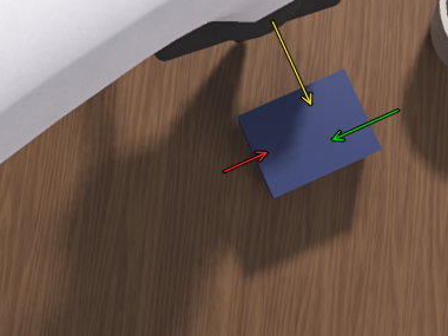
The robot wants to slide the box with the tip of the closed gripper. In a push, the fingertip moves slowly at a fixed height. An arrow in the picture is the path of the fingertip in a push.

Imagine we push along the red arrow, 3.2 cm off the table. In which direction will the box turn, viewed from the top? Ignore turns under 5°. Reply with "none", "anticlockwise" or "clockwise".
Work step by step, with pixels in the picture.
The push goes from (223, 171) to (266, 152).
In the picture, it goes mostly right.
The center of mass is at (305, 136).
The push's line passes through the center of mass.
Pushing right, through the center of mass, slides it with almost no turn.
Answer: none
